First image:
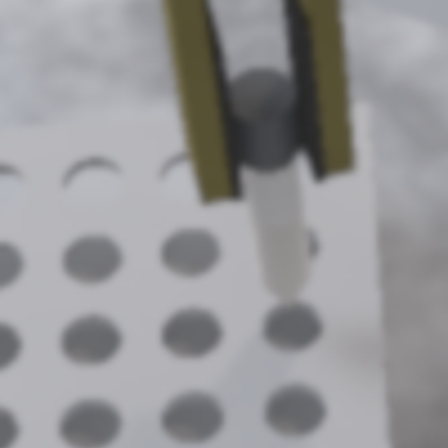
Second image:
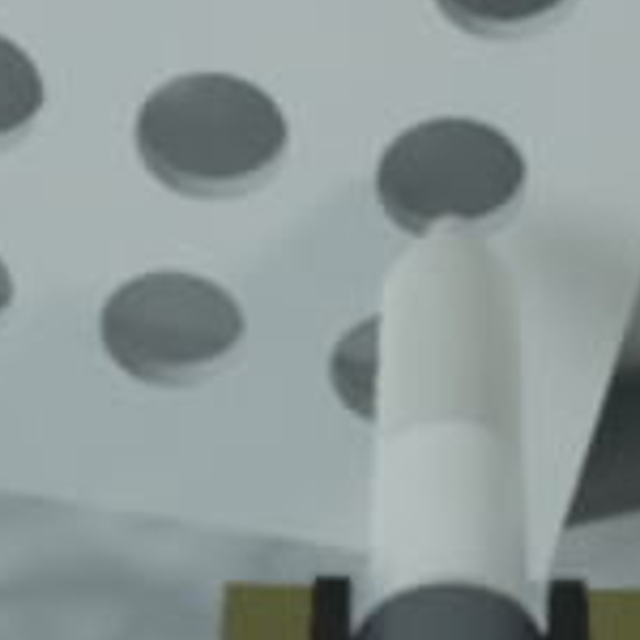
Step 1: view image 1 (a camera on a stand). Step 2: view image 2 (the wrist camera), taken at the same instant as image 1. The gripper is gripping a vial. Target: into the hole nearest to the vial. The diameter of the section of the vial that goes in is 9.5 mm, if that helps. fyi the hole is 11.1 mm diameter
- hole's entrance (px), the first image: (292, 326)
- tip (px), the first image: (288, 300)
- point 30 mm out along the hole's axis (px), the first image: (279, 224)
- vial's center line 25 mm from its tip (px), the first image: (276, 214)
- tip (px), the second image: (451, 228)
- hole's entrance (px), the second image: (451, 181)
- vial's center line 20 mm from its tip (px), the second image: (450, 403)
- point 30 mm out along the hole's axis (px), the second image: (451, 441)
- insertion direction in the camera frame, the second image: [0.02, -0.60, 0.80]
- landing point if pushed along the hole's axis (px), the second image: (451, 174)
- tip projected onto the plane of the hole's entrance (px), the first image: (291, 323)
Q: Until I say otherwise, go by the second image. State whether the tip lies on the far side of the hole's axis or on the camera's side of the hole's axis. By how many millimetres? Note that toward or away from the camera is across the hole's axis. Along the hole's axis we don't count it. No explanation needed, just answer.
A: 0.7 mm to the camera's side
